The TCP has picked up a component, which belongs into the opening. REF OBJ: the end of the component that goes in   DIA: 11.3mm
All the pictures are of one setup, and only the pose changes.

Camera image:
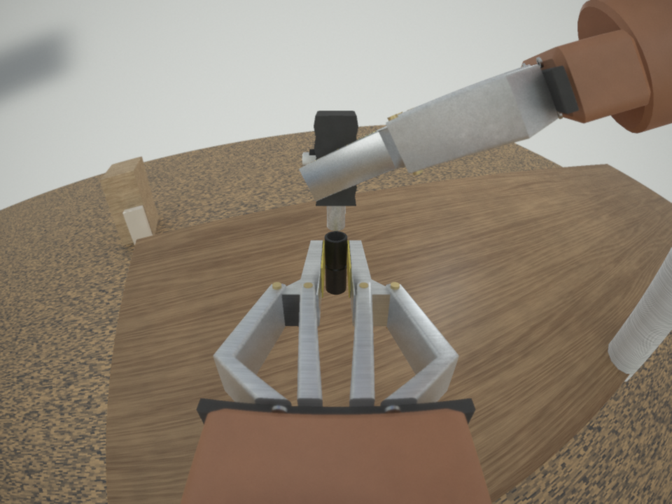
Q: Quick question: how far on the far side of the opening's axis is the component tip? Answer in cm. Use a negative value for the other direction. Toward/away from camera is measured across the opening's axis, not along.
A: 0.00
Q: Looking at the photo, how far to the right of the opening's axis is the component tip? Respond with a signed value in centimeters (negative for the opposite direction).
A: 0.00
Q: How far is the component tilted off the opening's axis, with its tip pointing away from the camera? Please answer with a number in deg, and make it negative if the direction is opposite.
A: 0
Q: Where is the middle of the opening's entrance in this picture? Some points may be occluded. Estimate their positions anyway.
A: (336, 236)
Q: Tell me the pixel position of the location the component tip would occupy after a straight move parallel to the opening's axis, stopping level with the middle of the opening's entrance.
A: (335, 236)
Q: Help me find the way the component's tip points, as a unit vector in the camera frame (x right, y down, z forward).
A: [0.00, 0.85, 0.53]
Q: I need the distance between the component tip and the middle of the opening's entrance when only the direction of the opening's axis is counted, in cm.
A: 0.67 cm

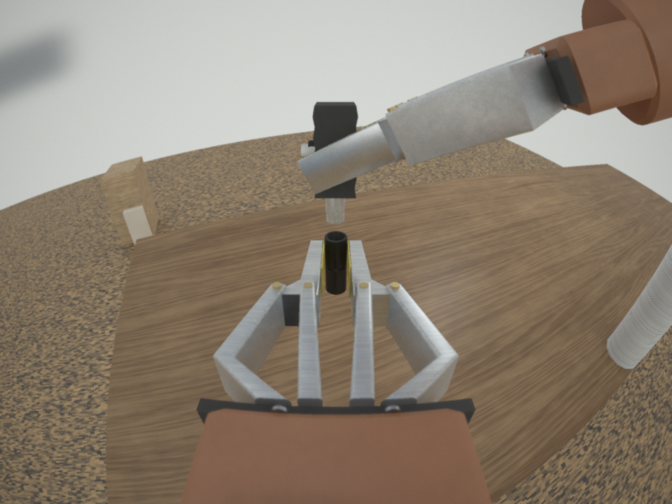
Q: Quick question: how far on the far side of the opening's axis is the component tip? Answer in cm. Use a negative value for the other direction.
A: -0.15
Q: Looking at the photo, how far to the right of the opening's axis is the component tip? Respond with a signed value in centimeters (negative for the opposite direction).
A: -0.03
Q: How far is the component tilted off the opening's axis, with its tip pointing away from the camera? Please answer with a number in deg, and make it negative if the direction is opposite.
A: 0
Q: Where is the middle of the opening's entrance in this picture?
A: (336, 236)
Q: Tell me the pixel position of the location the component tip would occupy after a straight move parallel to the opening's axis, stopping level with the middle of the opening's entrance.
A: (335, 237)
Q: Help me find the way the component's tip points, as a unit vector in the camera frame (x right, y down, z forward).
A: [0.00, 0.85, 0.53]
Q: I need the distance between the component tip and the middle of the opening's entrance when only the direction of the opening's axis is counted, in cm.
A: 1.21 cm

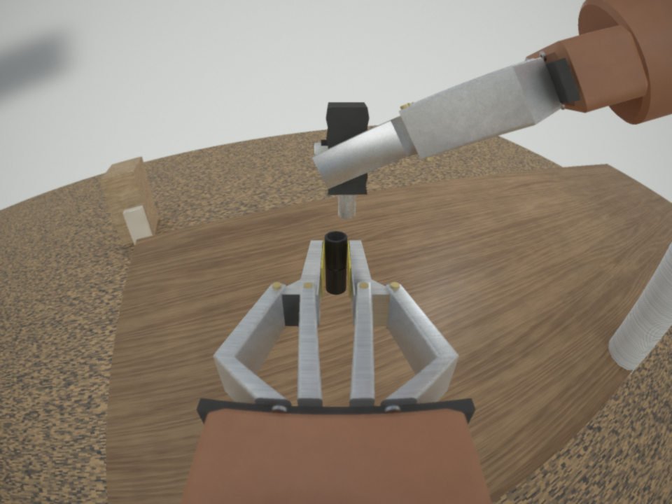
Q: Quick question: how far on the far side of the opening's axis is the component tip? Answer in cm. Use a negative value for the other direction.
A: 0.88
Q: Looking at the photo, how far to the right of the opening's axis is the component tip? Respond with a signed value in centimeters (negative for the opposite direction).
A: 0.68
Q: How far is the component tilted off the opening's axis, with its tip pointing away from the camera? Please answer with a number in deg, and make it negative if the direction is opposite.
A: 2
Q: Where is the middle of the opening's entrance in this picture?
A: (336, 236)
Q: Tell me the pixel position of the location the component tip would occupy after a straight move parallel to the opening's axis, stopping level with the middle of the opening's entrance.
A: (346, 229)
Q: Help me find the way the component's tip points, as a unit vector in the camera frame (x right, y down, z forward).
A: [0.01, 0.83, 0.56]
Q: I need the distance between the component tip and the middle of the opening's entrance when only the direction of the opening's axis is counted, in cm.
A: 1.09 cm

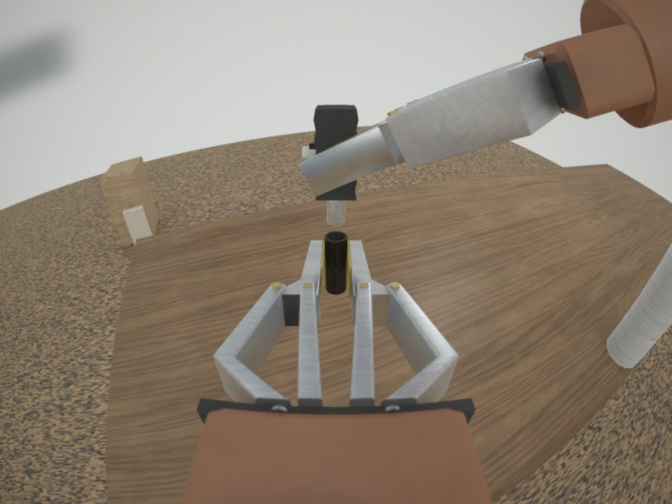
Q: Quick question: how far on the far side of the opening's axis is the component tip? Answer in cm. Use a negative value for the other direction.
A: 0.00
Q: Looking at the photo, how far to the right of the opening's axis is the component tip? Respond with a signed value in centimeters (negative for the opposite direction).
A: 0.00
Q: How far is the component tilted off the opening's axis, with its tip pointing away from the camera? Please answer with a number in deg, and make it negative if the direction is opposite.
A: 0
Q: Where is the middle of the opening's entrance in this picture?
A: (336, 236)
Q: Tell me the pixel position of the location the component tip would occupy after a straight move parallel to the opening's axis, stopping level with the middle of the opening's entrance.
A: (336, 236)
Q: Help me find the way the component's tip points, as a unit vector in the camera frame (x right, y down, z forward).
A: [0.00, 0.85, 0.53]
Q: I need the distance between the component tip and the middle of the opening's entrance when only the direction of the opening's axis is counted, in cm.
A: 1.02 cm

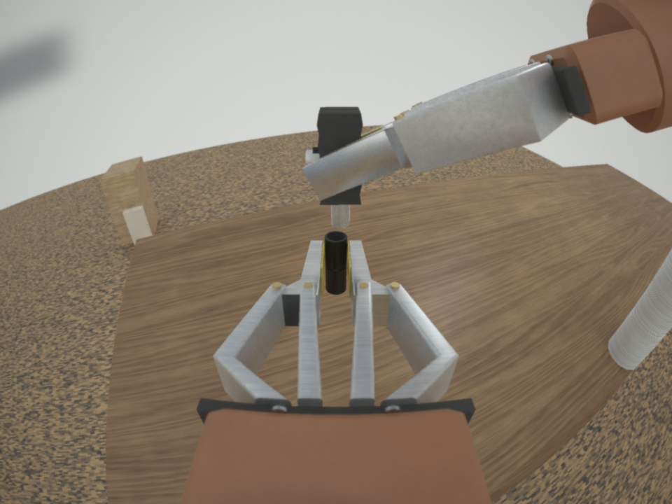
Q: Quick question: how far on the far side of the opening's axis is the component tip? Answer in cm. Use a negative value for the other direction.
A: -0.11
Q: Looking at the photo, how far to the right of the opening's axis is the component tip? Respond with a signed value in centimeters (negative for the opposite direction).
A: 0.29
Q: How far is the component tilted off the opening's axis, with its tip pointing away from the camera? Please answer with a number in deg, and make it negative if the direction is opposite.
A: 3
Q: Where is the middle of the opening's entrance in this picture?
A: (336, 236)
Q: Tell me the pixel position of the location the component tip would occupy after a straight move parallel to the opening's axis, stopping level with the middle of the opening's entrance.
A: (340, 237)
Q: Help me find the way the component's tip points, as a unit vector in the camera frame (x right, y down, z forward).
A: [0.01, 0.82, 0.58]
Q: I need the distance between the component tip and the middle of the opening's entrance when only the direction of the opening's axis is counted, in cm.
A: 0.91 cm

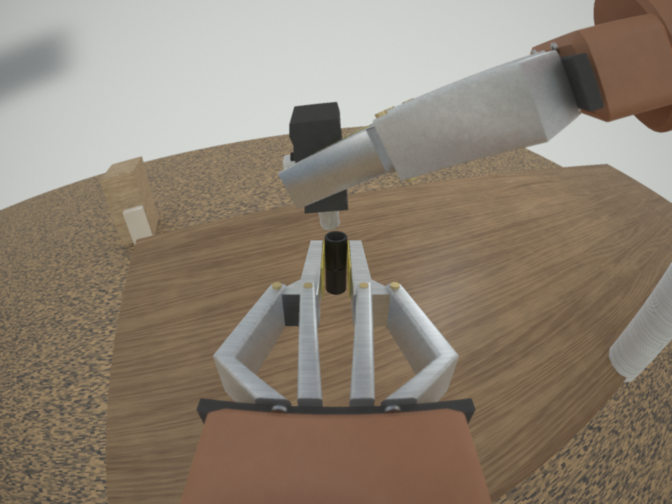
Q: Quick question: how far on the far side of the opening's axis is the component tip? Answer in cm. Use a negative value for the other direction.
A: -0.90
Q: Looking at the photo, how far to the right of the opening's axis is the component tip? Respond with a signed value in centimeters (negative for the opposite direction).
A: -0.34
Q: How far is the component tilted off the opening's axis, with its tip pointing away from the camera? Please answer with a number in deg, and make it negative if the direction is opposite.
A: 15
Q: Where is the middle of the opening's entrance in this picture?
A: (336, 236)
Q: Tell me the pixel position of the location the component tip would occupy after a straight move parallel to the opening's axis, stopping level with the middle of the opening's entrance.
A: (330, 243)
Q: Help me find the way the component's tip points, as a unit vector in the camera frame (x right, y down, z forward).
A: [0.09, 0.68, 0.72]
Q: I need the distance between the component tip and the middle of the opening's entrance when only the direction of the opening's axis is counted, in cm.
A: 1.32 cm

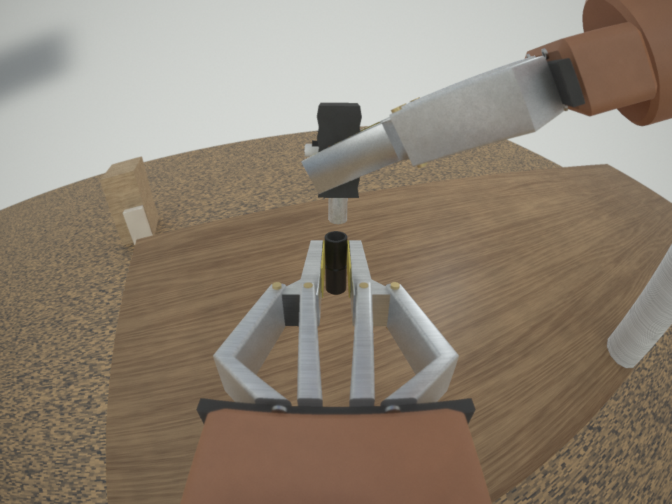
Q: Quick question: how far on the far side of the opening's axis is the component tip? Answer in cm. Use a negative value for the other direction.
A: -0.09
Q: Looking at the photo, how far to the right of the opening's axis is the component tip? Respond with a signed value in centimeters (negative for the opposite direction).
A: 0.12
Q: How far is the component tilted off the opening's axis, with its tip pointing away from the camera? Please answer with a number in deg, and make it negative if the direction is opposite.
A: -1
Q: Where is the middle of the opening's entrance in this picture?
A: (336, 236)
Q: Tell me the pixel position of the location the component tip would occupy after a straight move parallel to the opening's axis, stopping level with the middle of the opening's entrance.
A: (337, 236)
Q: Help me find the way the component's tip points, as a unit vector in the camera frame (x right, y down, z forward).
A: [-0.01, 0.86, 0.52]
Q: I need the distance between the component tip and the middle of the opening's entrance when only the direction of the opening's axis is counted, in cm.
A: 1.17 cm

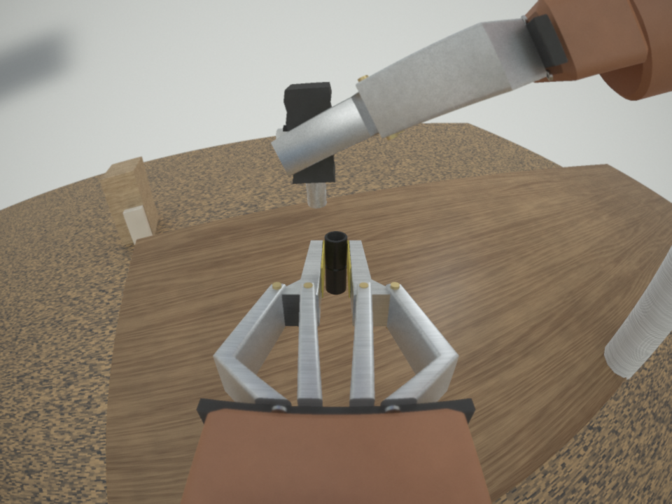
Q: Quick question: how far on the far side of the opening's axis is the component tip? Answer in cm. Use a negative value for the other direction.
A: -0.12
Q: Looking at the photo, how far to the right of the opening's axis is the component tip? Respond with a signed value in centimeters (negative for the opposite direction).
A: -1.11
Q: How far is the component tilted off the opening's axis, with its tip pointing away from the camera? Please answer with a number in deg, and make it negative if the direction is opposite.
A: 5
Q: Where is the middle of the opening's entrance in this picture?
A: (336, 236)
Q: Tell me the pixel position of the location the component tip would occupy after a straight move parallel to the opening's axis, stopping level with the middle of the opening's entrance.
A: (318, 237)
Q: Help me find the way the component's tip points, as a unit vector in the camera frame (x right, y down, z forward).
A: [0.04, 0.79, 0.61]
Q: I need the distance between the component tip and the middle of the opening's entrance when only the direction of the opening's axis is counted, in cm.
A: 2.30 cm
